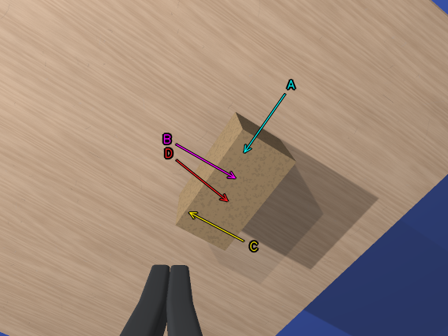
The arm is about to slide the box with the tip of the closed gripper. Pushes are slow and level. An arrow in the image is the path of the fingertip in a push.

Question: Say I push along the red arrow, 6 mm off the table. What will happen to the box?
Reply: It slides, and turns counterclockwise by about 50° (seen from above).
